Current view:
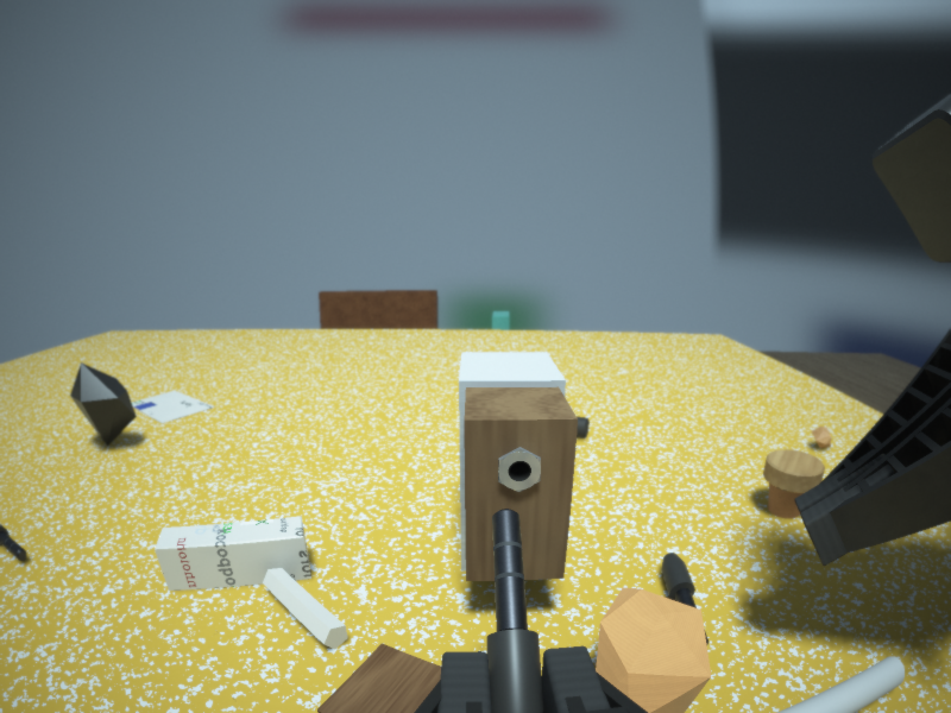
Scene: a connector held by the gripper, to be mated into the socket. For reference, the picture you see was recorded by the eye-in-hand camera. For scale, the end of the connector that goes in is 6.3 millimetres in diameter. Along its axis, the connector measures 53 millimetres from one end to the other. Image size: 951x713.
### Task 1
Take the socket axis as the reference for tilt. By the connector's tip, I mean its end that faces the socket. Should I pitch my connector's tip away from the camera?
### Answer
Yes.

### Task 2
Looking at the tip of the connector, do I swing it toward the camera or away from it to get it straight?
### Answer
Away

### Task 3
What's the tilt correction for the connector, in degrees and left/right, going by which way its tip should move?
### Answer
4° left

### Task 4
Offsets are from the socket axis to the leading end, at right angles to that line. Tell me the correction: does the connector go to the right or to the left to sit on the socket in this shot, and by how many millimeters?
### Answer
To the right, 5.4 millimeters

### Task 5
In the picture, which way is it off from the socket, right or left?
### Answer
left

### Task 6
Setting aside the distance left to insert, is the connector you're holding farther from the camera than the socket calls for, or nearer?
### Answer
Nearer
